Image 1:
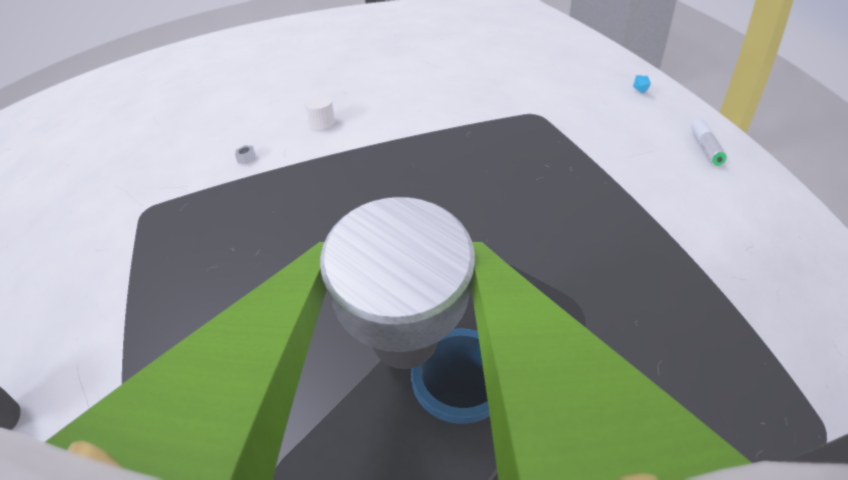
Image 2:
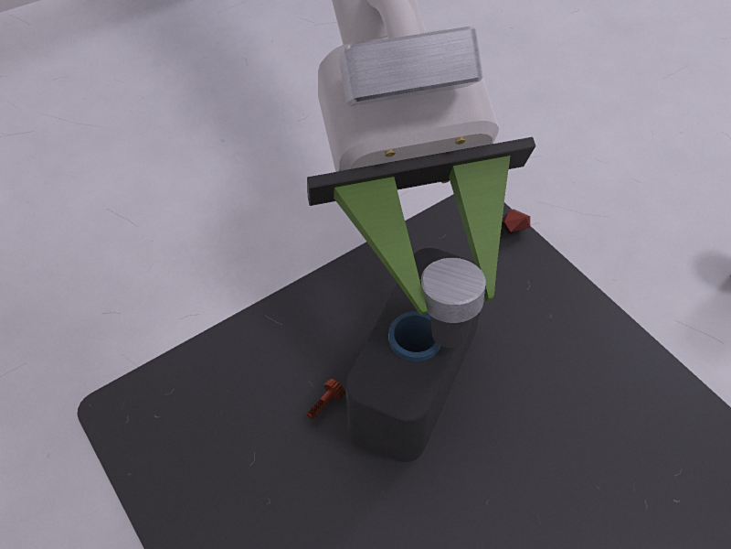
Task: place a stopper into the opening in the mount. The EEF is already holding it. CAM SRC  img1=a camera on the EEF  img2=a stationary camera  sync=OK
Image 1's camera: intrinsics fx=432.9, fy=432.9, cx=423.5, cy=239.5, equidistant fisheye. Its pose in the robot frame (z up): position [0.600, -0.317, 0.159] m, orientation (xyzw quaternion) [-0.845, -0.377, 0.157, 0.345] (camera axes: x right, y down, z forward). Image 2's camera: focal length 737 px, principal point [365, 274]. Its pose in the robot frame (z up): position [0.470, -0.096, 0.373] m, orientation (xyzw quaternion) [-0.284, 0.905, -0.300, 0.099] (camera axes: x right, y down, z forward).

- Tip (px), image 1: [404, 338]
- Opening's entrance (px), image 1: [462, 370]
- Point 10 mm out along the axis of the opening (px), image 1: [465, 352]
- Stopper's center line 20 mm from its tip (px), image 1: [401, 302]
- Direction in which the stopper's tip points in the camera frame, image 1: [0.00, 0.61, 0.80]
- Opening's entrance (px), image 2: [415, 333]
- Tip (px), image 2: [449, 333]
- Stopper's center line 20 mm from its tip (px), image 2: [451, 307]
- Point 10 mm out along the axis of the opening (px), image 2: [416, 322]
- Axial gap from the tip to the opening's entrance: 5.1 mm
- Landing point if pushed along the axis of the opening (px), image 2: [449, 339]
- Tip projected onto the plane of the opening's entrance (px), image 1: [405, 347]
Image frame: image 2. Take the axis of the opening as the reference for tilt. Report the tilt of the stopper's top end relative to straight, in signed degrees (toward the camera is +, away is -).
-7°
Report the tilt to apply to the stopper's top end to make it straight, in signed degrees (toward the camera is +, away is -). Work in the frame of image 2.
+7°
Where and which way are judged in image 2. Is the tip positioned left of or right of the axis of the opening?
Right
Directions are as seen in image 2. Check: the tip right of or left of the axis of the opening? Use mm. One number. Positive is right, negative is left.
17.0
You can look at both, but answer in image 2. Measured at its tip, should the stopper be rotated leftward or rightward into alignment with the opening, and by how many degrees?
Leftward, 3°
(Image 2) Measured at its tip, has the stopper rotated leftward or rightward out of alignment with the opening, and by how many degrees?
Rightward, 3°
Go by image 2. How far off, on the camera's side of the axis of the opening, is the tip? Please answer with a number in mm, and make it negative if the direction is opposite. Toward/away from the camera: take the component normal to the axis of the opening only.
0.8
